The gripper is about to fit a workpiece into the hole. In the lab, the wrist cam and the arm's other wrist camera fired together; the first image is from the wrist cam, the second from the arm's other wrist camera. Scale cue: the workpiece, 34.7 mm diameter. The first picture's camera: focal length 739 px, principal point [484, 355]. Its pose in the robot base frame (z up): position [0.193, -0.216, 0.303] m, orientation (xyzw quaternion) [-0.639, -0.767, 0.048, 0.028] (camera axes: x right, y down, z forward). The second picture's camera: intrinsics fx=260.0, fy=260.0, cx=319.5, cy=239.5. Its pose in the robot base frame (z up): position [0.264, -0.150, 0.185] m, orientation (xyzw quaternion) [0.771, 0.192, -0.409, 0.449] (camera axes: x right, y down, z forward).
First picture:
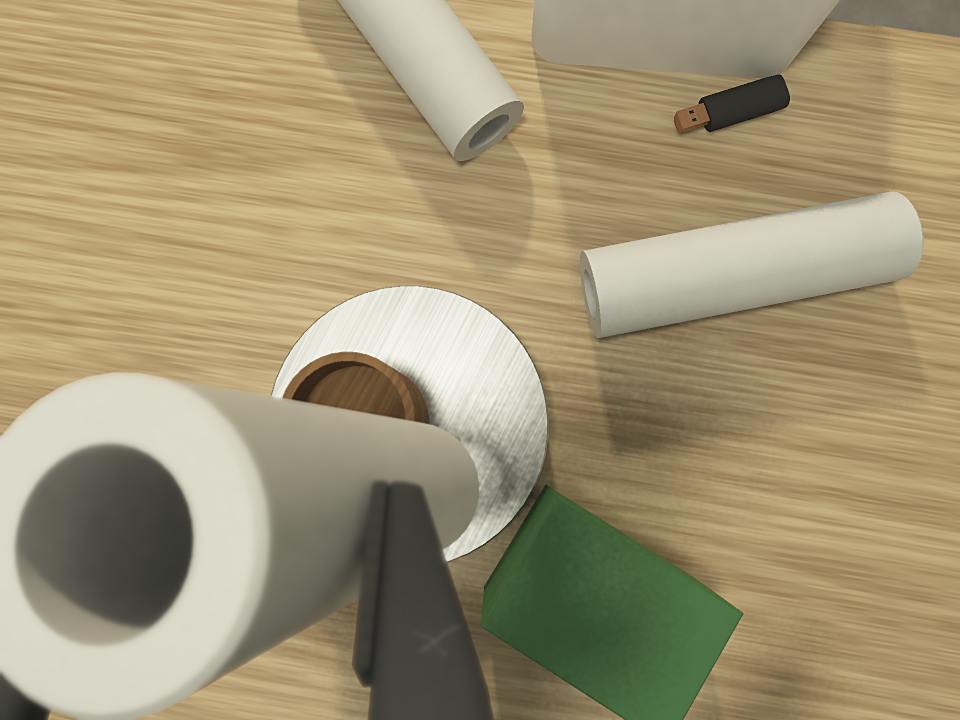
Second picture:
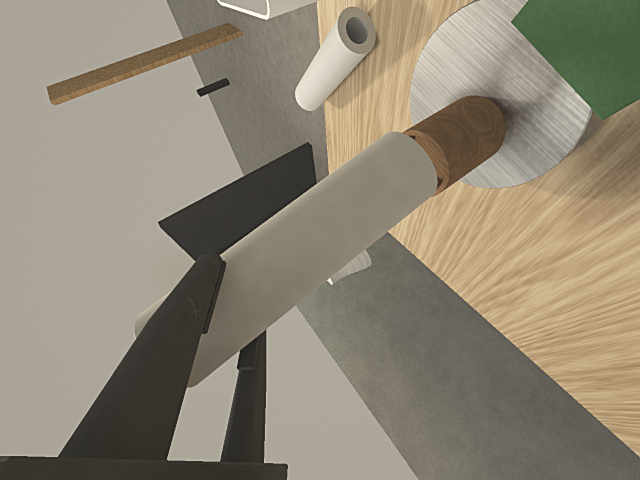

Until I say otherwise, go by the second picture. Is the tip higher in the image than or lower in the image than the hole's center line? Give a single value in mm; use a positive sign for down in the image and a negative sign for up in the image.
-2.5
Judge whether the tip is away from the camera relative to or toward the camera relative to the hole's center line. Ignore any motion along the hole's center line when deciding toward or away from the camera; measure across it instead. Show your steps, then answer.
Tip at [405, 167], hole at [417, 165]
Gap along the axis ≈ 32.4 mm
Pushed straight in, it lands at [453, 136]
Its miss has a component of 45.8 px toward the camera
Scale that way ≈ 1.46 px/mm
Offset = 45.8 / 1.46 = 31.4 mm
Final answer: Toward
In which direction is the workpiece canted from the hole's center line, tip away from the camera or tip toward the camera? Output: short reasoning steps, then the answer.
If it were straight, the workpiece would be seen about 52° from end-on
It's seen about 59° from end-on
Its back end leans 59 - 52 = 7° away from the camera, so its tip points toward the camera
Final answer: Toward
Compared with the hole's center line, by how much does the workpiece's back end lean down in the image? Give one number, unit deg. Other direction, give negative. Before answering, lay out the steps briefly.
Tip at [405, 167]
50 mm back along its center line: [318, 234]
If it were straight, that would be at [315, 225]
The difference has a component of 9.3 px down in the image
At about 2.43 px/mm, that's 9.3 / 2.43 = 3.8 mm
Its back end leans asin(3.8 / 50) = 4° that way, so its tip points up in the image
Final answer: 4
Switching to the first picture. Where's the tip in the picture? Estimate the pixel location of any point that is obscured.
[414, 488]
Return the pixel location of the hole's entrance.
[346, 419]
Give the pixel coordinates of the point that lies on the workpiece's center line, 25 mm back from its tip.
[386, 493]
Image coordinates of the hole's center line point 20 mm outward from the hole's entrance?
[331, 418]
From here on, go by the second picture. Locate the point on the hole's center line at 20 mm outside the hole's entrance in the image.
[392, 181]
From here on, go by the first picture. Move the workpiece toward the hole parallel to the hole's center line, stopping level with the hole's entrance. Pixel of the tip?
[426, 481]
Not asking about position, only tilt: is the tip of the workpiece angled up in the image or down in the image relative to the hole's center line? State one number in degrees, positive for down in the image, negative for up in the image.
1
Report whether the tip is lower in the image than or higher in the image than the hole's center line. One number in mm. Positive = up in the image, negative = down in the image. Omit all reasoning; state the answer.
-18.8
